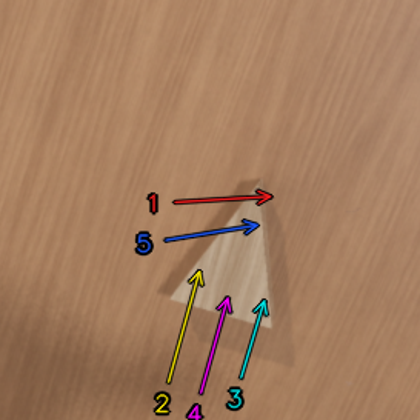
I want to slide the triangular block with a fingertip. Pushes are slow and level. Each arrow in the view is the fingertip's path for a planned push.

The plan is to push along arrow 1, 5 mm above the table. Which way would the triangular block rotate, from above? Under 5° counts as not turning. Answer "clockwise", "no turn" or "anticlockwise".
clockwise
